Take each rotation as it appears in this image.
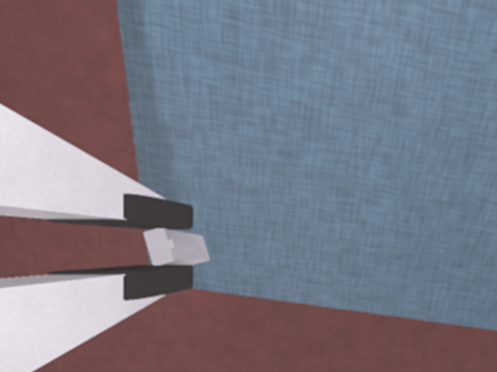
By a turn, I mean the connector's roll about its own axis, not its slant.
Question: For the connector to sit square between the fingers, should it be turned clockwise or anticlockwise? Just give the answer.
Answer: clockwise

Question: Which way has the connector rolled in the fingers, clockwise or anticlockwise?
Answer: anticlockwise
